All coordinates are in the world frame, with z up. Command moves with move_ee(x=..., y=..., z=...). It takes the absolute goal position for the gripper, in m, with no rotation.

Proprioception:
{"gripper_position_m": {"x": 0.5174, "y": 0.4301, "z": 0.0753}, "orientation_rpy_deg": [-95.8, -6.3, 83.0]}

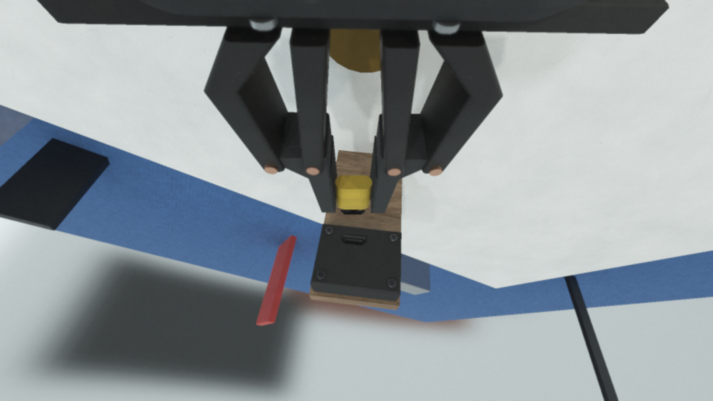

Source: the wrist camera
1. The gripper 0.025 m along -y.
move_ee(x=0.5174, y=0.4051, z=0.0753)
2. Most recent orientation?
[-95.8, -6.3, 83.0]
